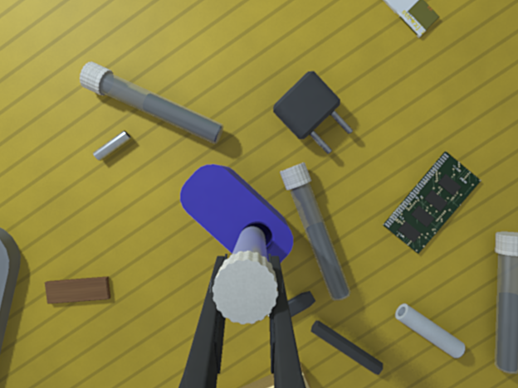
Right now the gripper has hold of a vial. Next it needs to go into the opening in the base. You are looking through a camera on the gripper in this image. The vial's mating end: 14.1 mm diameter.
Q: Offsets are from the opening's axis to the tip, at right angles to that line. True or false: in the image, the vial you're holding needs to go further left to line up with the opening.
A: False
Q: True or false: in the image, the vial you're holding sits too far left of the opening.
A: True
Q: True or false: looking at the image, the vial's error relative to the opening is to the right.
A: False
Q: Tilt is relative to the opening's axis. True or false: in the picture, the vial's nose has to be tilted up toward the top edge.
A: True
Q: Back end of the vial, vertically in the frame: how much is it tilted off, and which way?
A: 3°, up
